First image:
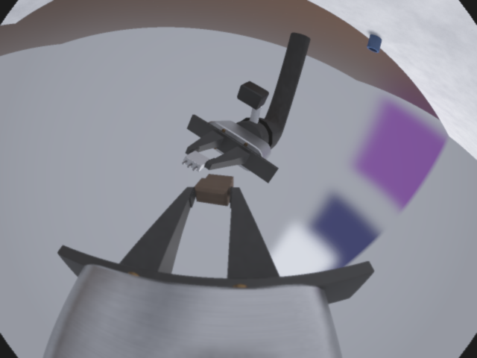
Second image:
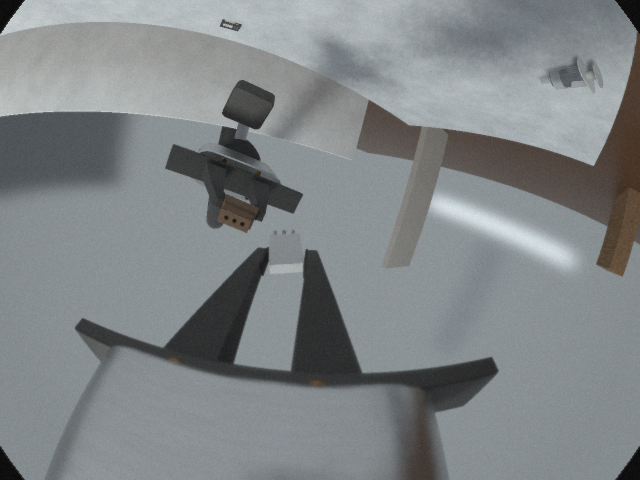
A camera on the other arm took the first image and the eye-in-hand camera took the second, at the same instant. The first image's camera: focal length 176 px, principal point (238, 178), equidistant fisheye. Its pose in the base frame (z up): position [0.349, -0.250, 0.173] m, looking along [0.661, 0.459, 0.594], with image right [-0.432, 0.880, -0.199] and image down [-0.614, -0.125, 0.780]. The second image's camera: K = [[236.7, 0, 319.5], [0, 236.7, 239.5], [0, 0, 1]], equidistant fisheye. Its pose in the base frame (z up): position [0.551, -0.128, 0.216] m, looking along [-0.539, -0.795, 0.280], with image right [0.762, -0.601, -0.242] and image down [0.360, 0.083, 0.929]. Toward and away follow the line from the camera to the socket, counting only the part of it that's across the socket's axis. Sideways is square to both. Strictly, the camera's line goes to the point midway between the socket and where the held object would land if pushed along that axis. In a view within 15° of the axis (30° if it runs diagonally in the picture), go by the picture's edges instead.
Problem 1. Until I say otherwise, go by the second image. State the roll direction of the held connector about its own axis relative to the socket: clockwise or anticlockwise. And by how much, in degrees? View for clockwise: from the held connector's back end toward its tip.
anticlockwise, 27°

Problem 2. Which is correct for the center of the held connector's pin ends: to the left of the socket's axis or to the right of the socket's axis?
right

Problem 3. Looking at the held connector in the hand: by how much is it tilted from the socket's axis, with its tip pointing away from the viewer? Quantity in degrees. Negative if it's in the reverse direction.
-9

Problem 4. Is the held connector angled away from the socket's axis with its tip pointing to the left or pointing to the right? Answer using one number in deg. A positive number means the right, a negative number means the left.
-3

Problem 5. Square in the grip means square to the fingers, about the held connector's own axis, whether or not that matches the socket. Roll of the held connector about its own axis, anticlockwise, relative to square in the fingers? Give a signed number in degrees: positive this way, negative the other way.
-1

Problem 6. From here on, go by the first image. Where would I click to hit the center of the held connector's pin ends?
(188, 166)

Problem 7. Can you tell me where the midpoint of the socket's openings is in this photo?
(221, 180)

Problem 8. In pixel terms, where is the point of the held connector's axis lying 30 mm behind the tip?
(200, 157)

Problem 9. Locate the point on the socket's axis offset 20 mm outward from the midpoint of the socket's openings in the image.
(228, 168)

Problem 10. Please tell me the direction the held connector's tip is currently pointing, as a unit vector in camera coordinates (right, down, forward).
[-0.14, 0.34, -0.93]

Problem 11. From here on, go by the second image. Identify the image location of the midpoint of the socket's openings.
(234, 220)

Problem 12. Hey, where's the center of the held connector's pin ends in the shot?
(284, 231)

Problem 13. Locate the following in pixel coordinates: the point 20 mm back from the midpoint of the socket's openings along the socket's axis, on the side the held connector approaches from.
(227, 234)

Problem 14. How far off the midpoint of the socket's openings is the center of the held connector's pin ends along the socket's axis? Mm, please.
3.1 mm

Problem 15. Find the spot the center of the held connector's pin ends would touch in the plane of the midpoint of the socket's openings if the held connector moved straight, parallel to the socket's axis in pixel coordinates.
(284, 229)

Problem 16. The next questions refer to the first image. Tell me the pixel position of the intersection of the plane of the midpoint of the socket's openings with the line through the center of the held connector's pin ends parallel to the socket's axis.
(186, 168)
